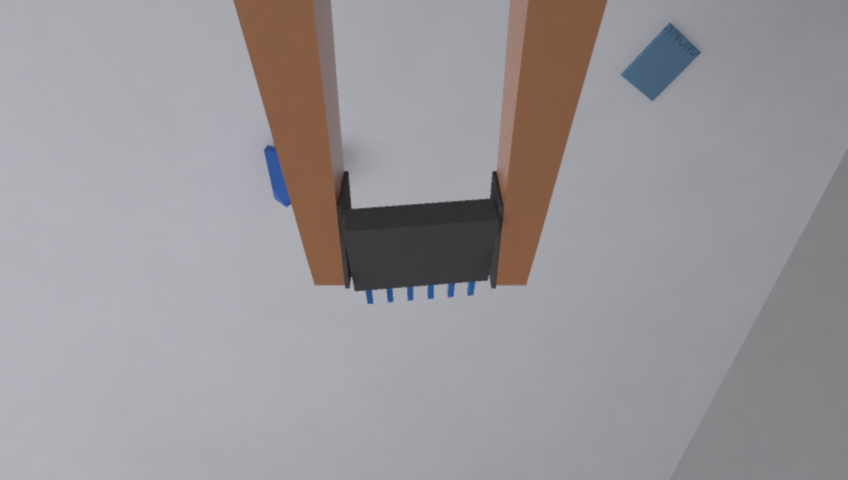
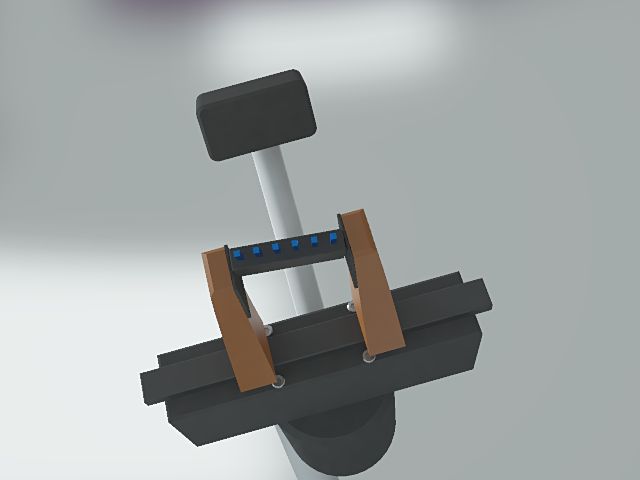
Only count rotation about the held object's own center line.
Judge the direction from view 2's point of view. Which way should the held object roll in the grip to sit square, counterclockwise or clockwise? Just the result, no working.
Counterclockwise
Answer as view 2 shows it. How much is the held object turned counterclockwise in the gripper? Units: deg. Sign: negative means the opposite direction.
-5
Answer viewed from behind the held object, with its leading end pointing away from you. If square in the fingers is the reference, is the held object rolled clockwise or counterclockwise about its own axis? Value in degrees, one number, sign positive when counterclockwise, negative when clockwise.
5
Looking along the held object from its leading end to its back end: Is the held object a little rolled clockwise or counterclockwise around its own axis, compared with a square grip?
Clockwise
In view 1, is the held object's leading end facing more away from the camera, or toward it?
Away
